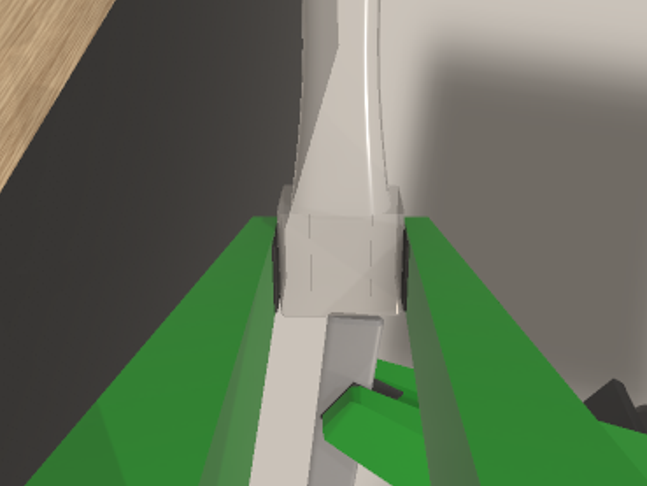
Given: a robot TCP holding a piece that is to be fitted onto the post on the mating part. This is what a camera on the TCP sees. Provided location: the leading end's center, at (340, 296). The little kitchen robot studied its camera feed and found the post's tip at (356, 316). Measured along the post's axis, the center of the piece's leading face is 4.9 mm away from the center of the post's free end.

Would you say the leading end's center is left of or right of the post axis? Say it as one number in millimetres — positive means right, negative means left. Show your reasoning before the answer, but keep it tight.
Leading end at (340, 296), post at (356, 316)
Gap along the axis ≈ 4.9 mm
Pushed straight on, it lands at (338, 314)
Its miss has a component of 18.0 px left
Scale that way ≈ 4.79 px/mm
Offset = 18.0 / 4.79 = 3.8 mm
Answer: -3.8
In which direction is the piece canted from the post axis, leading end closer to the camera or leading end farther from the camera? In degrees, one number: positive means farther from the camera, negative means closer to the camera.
-9
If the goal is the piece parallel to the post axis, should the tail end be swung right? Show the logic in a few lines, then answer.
Leading end at (340, 296)
50 mm back along its center line: (341, 50)
If it were straight, that would be at (371, 65)
The difference has a component of 33.6 px left
At about 5.87 px/mm, that's 33.6 / 5.87 = 5.7 mm
Its tail end leans asin(5.7 / 50) = 7° that way, so its leading end points right
Answer: Yes
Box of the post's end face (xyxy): [332, 312, 380, 320]
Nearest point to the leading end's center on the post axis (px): (359, 298)
